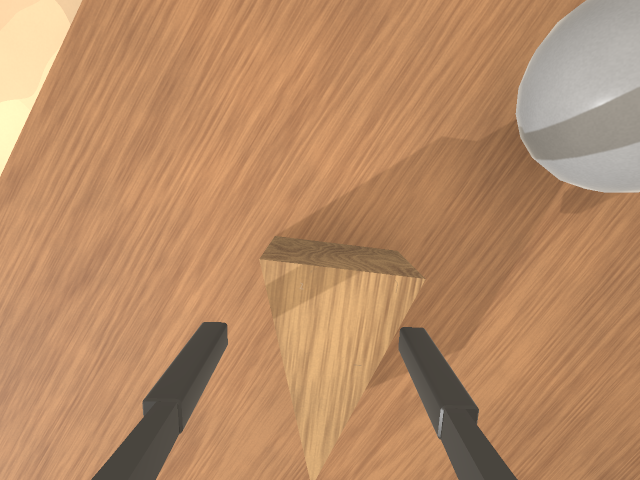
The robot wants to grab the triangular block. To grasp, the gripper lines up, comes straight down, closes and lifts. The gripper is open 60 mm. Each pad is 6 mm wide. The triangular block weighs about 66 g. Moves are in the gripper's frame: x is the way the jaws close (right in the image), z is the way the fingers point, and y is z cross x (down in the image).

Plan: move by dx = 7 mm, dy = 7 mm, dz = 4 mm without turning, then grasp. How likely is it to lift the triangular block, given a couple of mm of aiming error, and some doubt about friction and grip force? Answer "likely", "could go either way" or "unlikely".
could go either way
